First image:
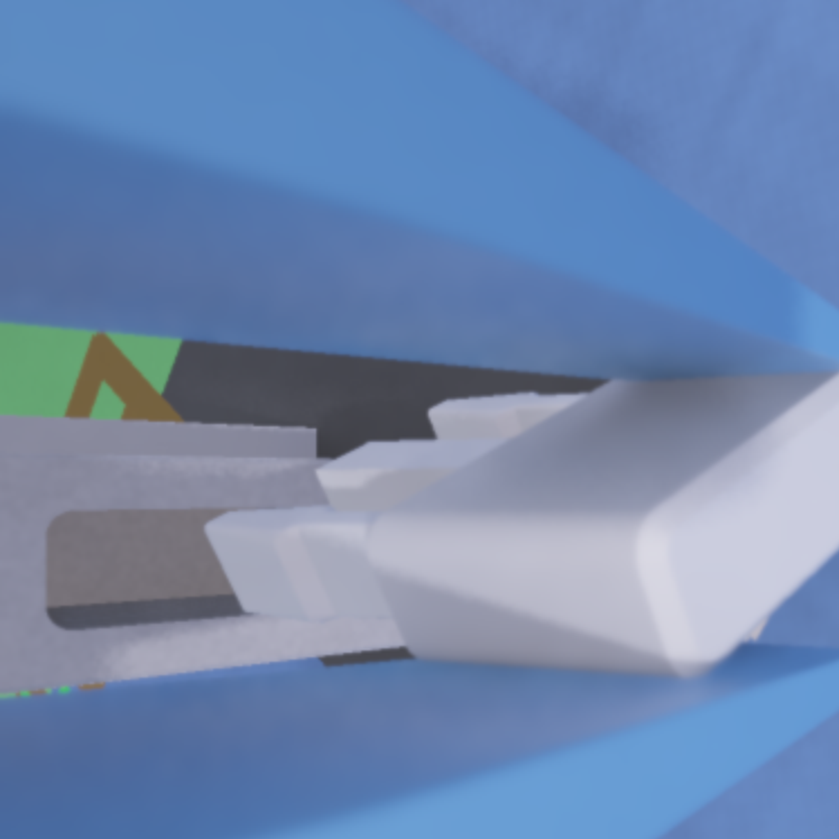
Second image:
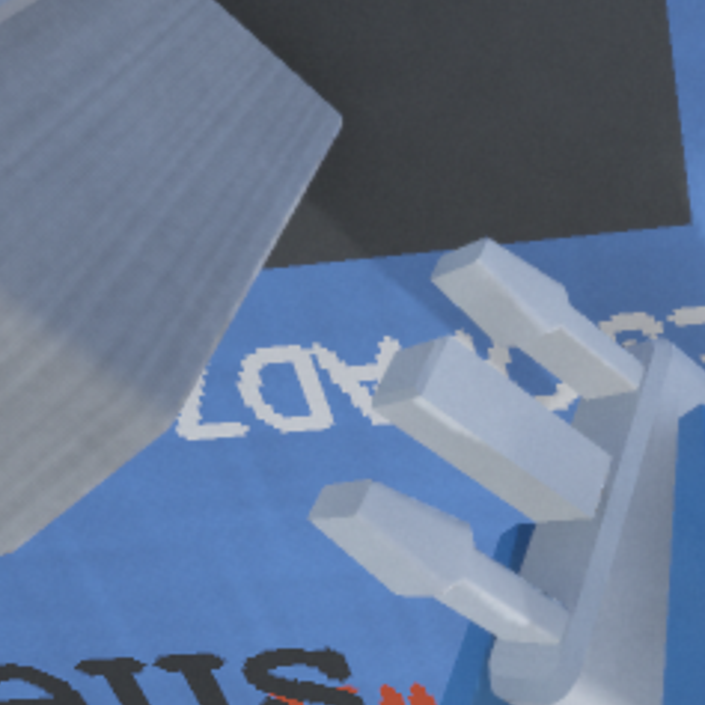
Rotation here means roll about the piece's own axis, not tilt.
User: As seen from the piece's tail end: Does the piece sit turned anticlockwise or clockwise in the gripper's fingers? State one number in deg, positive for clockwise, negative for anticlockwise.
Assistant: -26

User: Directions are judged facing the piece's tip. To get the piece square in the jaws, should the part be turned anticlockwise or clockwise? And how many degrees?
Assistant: 26° anticlockwise

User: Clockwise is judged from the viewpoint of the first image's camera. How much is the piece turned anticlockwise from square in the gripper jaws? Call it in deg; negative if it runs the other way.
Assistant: +26

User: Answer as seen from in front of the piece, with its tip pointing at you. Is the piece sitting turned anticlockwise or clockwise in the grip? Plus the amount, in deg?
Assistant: 26° clockwise
